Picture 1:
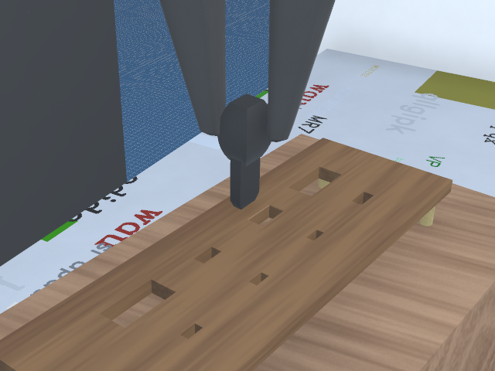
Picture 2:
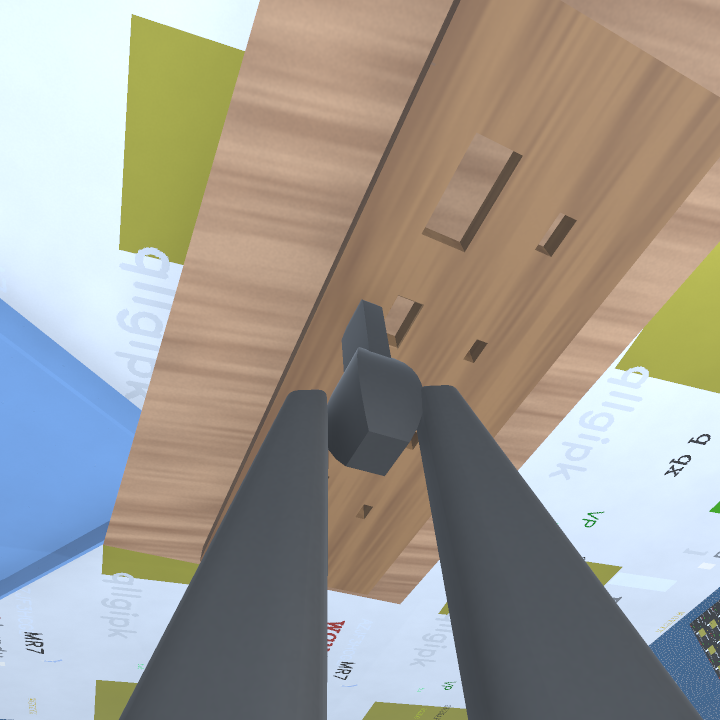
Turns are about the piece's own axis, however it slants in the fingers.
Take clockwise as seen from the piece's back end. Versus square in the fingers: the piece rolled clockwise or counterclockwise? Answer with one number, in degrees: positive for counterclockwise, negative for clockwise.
-25
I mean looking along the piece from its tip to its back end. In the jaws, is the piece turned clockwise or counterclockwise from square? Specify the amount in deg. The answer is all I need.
Counterclockwise, 25 deg
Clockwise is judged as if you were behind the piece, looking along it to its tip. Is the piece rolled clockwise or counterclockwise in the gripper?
Clockwise
